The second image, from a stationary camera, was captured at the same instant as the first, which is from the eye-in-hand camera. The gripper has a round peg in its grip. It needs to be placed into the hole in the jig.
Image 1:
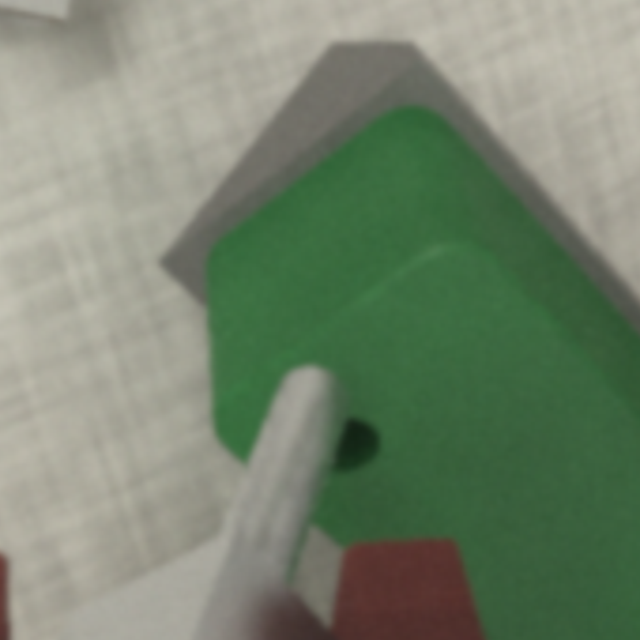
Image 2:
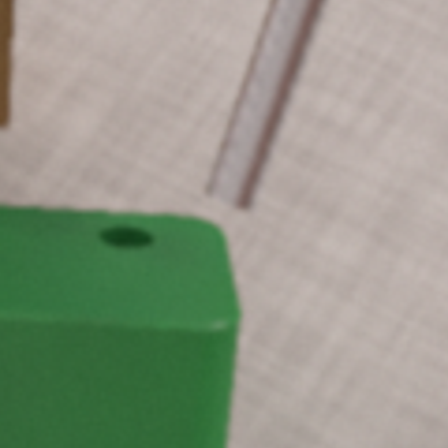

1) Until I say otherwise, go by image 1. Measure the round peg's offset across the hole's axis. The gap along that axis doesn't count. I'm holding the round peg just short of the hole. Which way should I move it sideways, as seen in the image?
Right.

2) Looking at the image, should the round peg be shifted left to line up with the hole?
No

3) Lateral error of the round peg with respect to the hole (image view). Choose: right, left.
Left

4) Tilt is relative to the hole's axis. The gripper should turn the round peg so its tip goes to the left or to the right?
So the tip goes to the left.

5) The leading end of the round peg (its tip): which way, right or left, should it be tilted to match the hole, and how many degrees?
Left, 15°

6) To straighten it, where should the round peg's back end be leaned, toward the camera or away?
It should be leaned away from the camera.

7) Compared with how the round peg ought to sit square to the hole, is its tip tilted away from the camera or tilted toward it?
Away from the camera

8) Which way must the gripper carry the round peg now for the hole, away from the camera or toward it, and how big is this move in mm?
Away from the camera, 13.6 mm.

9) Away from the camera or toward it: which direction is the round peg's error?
Toward the camera.

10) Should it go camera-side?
No.
